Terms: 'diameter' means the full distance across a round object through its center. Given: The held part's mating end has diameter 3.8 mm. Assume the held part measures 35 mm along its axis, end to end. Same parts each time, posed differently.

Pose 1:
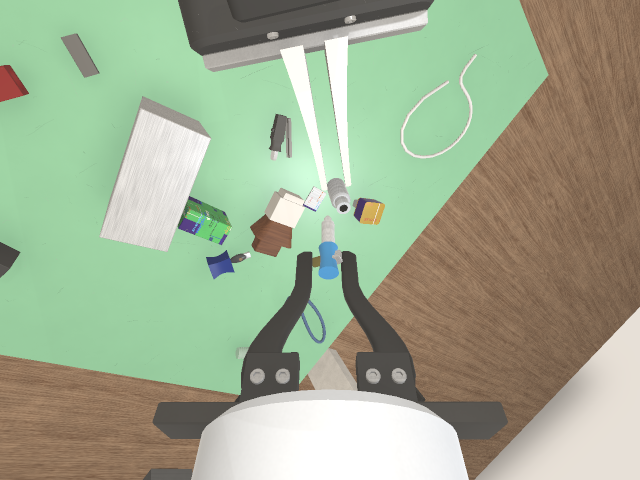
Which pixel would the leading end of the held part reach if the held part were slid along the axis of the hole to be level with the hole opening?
(325, 210)

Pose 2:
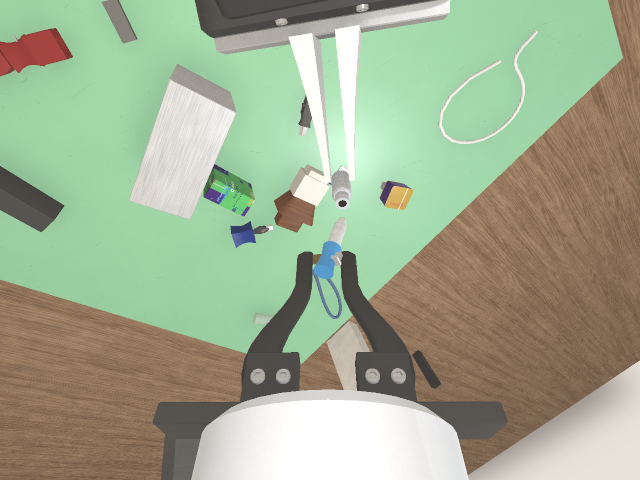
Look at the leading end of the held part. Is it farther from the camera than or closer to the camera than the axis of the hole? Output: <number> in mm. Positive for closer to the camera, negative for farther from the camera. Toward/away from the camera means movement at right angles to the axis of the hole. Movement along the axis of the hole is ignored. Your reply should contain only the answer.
-2.3
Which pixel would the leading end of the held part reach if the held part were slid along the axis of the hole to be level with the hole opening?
(342, 207)

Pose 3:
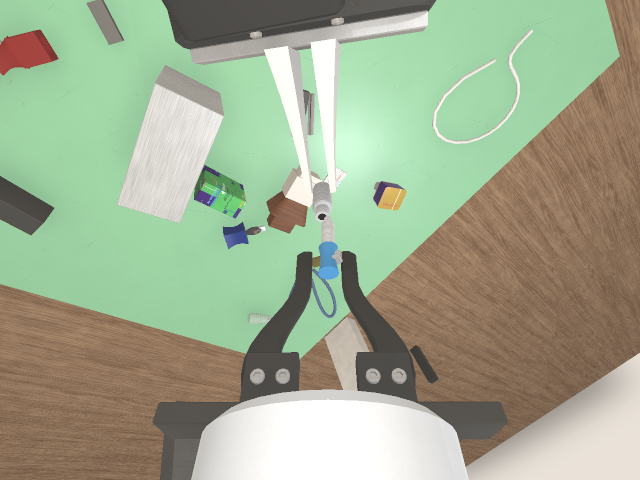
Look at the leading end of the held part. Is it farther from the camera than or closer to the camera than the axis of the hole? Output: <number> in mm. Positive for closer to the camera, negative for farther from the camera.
1.6
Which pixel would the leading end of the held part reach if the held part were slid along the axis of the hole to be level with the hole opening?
(327, 214)

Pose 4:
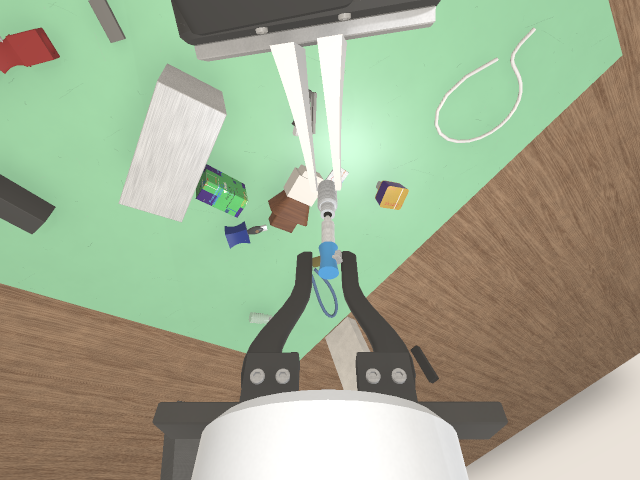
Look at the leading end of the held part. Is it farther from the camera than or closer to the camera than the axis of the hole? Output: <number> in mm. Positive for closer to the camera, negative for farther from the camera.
0.0
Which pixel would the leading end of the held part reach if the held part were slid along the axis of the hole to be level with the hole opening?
(327, 214)

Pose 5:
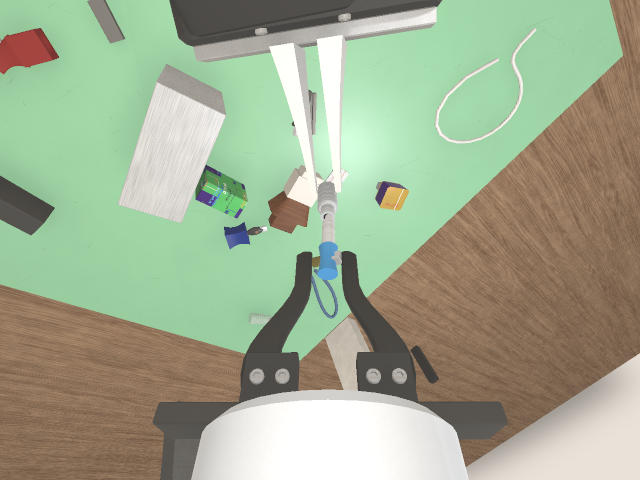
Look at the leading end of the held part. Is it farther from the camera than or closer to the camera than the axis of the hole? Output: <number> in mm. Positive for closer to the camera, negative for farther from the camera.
1.3
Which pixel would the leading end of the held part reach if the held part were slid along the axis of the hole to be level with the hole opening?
(328, 215)

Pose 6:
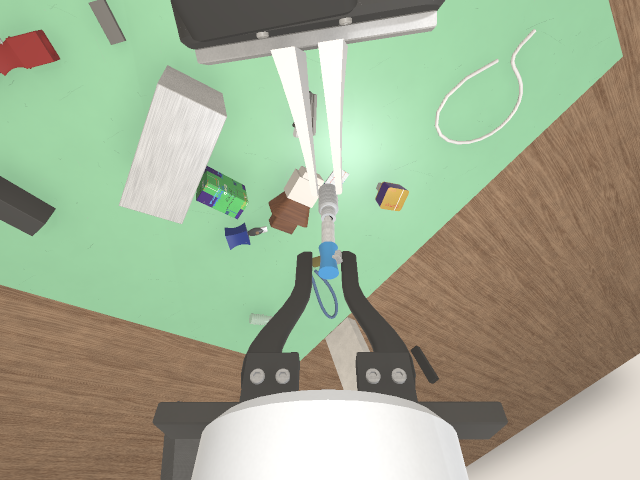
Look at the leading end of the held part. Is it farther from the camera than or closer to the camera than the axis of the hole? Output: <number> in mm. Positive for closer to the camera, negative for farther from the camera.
1.2
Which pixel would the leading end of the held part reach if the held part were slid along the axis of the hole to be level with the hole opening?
(327, 217)
